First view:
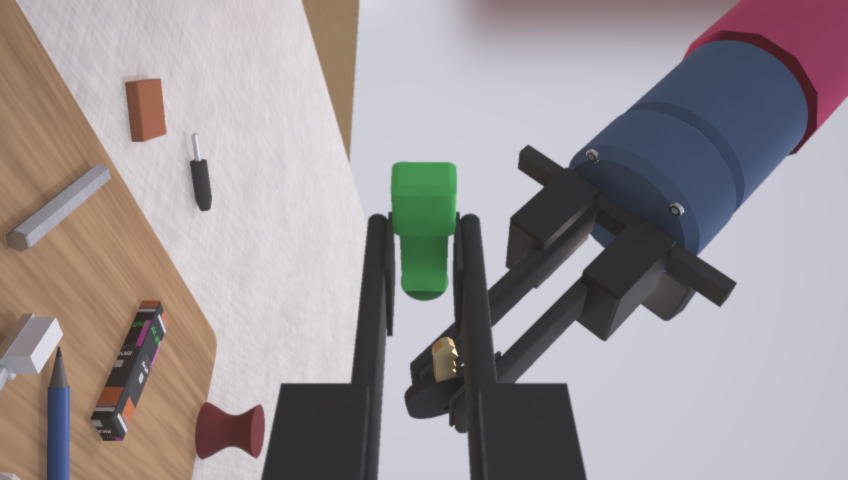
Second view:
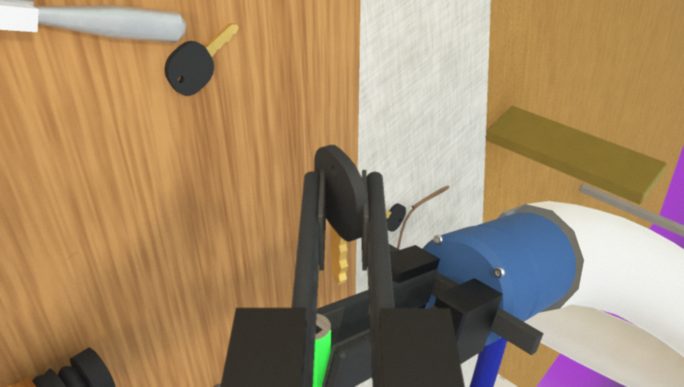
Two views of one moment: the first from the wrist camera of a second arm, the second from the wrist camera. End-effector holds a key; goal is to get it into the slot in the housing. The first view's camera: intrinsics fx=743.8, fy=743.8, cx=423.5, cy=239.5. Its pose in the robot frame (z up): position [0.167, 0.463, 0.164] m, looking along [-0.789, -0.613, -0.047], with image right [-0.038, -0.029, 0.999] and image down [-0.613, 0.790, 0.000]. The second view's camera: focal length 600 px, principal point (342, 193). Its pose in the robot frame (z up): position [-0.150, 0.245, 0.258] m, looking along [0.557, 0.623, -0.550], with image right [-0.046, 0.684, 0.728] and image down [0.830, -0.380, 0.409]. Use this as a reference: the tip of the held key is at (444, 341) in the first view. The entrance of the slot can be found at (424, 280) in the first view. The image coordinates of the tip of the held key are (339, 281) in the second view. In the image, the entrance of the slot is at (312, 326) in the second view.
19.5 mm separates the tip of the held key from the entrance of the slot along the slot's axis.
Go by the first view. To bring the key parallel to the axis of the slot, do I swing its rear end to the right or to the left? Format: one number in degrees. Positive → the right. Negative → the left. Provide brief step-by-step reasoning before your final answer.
Tip at (444, 341)
30 mm back along its center line: (446, 384)
If it were straight, that would be at (443, 390)
The difference has a component of 2.9 px to the right
At about 3.2 px/mm, that's 2.9 / 3.2 = 0.9 mm
Its rear end leans asin(0.9 / 30) = 2° that way, so its tip points to the left
So: -2
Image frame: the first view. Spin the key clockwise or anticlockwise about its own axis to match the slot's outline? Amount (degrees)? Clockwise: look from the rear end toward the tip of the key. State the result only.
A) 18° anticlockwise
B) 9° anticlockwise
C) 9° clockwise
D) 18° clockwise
A
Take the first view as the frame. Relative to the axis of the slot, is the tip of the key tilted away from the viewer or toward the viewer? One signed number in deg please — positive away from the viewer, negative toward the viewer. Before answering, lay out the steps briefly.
Tip at (444, 341)
30 mm back along its center line: (446, 384)
If it were straight, that would be at (443, 390)
The difference has a component of 5.2 px away from the viewer
At about 2.91 px/mm, that's 5.2 / 2.91 = 1.8 mm
Its rear end leans asin(1.8 / 30) = 3° that way, so its tip points toward the viewer
So: -3
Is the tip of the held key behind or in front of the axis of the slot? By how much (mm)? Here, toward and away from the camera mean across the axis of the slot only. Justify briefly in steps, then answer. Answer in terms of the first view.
The first view: tip at (444, 341), slot at (424, 280)
The second view: tip at (339, 281), slot at (312, 326)
Let g be the gap along the axis, d the offset away from the first view's camera, and s the offset to the right in the first view
s ≈ 5.8 mm
In the first view it looks 17.1 mm out along the axis: 0.57 g - 0.82 d + 0.02 s = 17.1
In the second view it looks 9.2 mm across the axis (right is positive): -0.72 d + 0.69 s = 9.2
Solving: g = 19.4 mm, d = -7.2 mm
So: 7.2 mm in front
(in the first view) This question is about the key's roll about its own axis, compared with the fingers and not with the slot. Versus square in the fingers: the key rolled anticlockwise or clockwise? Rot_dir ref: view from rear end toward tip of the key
Anticlockwise
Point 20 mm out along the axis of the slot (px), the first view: (424, 320)
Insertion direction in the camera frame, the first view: [0.00, -0.61, -0.79]
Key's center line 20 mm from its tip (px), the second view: (339, 235)
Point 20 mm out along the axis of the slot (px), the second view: (311, 282)
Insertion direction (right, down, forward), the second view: [-0.02, 0.84, 0.54]
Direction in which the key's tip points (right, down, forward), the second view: [0.00, 0.81, 0.59]
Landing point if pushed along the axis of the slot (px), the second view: (338, 324)
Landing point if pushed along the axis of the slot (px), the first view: (446, 303)
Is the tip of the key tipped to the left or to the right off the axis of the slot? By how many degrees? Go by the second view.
1° right
